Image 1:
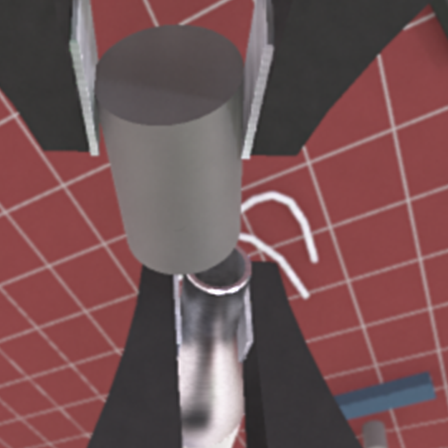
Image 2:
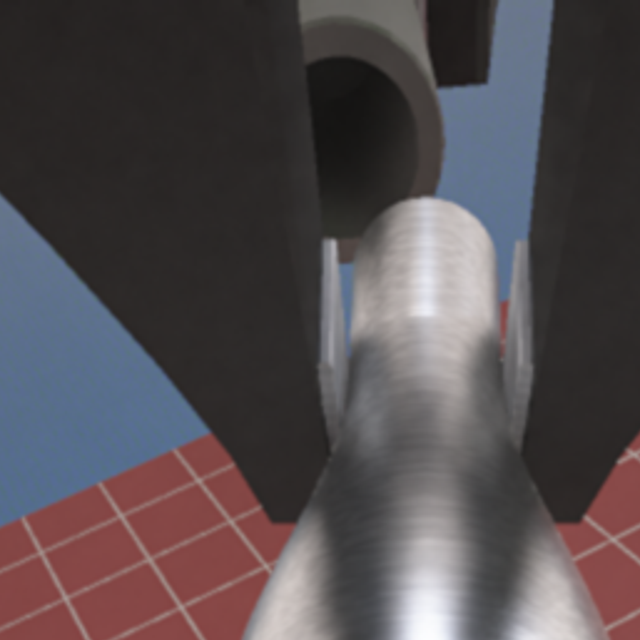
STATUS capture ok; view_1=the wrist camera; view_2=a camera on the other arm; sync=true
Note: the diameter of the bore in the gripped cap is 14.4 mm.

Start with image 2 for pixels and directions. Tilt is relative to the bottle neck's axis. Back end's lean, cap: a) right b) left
b
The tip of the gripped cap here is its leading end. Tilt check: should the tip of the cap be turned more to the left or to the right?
left
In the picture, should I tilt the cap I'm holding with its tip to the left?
Yes
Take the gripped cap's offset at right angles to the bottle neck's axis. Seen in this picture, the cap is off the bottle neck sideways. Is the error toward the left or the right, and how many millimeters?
Toward the left, 7.8 mm
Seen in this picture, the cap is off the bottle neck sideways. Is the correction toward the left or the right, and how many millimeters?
Toward the right, 7.8 mm
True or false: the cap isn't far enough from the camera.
True
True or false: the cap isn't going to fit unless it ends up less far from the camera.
False
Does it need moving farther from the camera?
Yes.
